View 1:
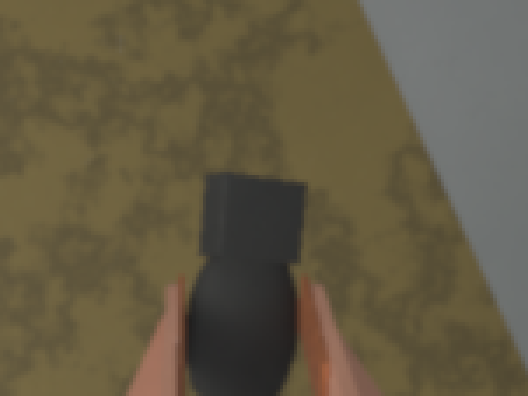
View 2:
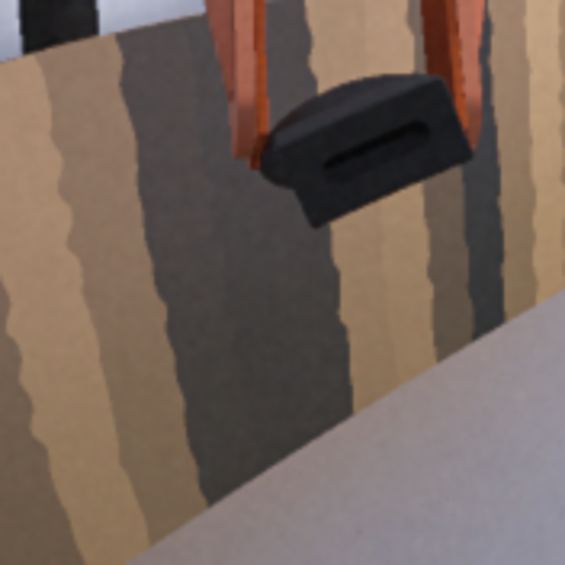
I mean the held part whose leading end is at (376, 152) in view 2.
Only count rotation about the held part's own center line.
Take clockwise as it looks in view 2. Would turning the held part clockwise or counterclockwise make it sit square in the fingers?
clockwise
